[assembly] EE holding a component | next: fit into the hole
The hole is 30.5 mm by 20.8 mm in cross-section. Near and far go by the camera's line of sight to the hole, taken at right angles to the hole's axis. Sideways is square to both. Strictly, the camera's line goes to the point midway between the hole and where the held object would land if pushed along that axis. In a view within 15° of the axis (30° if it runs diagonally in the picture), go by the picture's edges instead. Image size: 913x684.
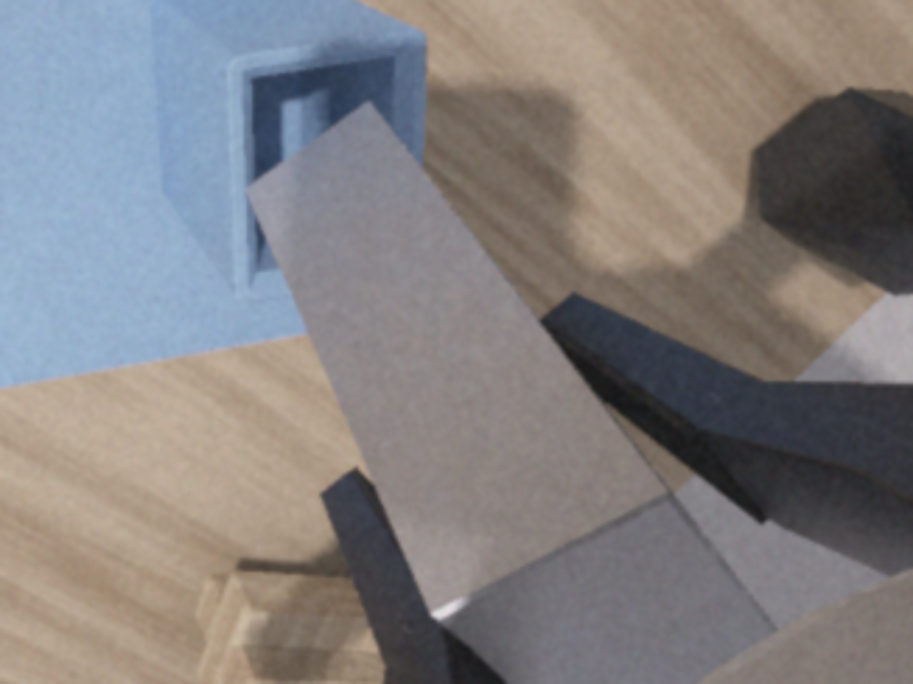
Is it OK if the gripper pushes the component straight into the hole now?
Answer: Not yet. Tilt the component's back end 10 degrees toward the top of the picture, pivoting on its leading end. Twist it 36 degrees clockwise, as seen from its back end. Move the component 1.1 mm toward the top of the picture and 1.0 mm nearer to the camera. Then guide it straight in.
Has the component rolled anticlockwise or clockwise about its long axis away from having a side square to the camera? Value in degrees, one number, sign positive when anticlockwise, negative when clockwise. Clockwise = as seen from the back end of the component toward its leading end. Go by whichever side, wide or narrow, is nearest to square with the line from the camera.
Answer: 7
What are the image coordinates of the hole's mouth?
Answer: (329, 173)
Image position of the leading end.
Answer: (364, 214)
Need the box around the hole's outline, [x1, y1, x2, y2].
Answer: [256, 59, 401, 279]
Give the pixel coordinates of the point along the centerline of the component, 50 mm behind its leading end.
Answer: (550, 517)
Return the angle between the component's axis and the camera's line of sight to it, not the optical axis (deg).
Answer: 38 degrees
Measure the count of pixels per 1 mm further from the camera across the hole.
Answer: 6.1
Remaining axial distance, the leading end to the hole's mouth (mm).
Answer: 11.2 mm
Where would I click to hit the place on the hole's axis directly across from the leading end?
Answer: (365, 204)
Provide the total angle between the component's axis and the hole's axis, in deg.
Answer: 10 degrees
